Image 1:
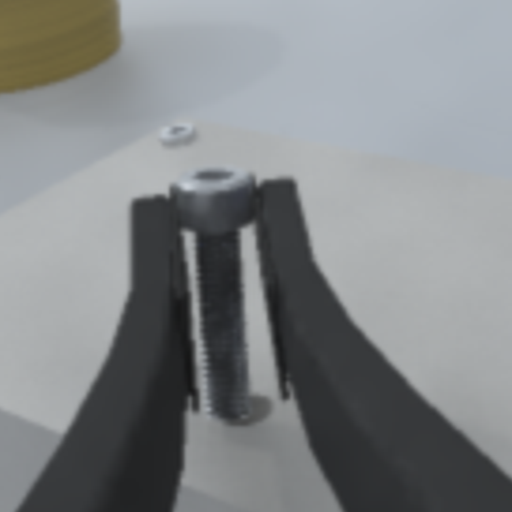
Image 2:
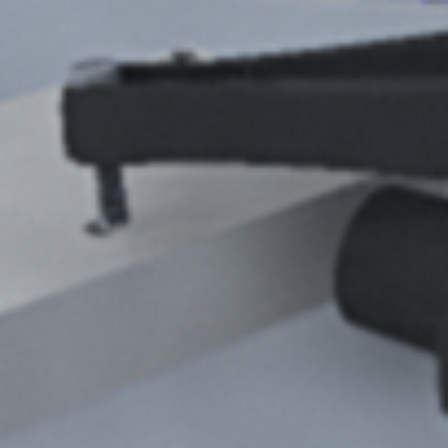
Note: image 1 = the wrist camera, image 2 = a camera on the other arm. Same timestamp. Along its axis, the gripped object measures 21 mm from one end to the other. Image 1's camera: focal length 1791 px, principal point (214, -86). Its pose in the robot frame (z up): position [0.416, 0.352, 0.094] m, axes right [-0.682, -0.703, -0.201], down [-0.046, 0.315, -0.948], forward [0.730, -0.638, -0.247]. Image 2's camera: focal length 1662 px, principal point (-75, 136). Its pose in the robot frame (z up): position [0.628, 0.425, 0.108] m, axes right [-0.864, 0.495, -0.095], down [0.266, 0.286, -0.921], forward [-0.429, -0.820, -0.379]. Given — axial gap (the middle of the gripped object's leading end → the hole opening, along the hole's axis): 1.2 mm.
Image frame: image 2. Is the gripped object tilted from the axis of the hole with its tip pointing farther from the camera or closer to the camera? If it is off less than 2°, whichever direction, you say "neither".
closer
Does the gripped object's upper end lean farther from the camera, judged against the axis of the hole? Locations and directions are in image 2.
yes
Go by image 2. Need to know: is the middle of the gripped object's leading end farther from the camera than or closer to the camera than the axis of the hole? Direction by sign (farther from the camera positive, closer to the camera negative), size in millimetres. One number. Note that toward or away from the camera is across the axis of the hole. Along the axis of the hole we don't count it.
-1.6
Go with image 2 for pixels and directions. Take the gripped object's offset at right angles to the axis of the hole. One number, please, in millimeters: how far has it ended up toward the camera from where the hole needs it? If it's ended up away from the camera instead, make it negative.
+1.6 mm
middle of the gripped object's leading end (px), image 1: (228, 412)
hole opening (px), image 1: (246, 410)
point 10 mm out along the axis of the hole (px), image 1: (222, 305)
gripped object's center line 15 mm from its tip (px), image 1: (217, 240)
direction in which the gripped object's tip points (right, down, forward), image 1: [0.06, 0.99, 0.15]
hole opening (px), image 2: (102, 227)
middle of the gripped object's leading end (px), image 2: (115, 224)
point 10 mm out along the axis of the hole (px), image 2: (98, 155)
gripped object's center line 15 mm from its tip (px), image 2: (98, 108)
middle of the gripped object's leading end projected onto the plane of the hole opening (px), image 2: (115, 232)
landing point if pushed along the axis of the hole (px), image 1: (231, 425)
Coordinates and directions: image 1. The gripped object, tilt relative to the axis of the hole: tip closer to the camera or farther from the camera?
closer
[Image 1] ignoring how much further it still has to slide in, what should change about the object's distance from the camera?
make it farther
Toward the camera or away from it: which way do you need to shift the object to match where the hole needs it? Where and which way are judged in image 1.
Away
